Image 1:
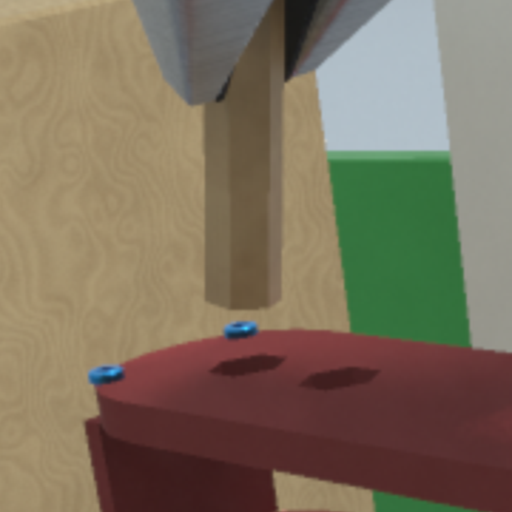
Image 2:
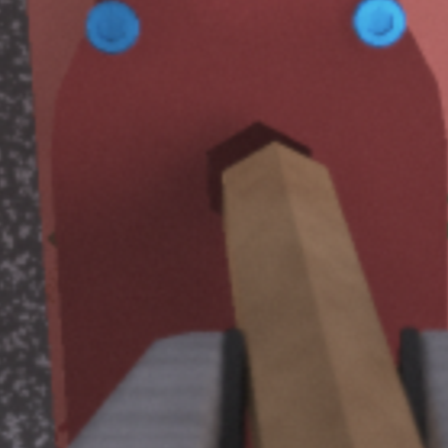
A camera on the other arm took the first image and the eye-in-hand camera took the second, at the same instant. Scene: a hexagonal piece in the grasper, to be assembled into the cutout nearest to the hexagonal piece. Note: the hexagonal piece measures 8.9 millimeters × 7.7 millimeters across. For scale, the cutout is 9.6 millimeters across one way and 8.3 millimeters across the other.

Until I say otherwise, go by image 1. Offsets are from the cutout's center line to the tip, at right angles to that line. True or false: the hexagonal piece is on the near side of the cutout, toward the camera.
False
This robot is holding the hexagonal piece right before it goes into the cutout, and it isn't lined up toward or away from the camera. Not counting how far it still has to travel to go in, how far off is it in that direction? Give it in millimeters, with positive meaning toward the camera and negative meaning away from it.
-1.1 mm
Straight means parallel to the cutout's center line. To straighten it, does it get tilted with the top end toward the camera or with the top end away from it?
Top away
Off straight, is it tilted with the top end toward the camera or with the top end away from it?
Top toward
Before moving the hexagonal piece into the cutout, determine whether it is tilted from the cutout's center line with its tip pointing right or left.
left
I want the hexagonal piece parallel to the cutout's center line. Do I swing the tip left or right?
right
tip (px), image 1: (243, 300)
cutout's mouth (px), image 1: (247, 365)
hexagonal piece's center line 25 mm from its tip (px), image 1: (243, 76)
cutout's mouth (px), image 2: (259, 178)
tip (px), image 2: (275, 197)
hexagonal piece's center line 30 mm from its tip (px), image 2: (326, 421)
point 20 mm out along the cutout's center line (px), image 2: (258, 257)
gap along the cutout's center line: 7.2 mm
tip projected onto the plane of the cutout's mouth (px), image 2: (274, 172)
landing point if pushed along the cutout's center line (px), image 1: (253, 362)
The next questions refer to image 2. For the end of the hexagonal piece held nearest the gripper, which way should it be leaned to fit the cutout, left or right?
left
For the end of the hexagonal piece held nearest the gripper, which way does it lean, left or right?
right
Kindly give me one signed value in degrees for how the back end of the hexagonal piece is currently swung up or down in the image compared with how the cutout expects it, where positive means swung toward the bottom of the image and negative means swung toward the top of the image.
+8°
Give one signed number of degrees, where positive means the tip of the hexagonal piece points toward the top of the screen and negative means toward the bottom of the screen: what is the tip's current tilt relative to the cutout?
8
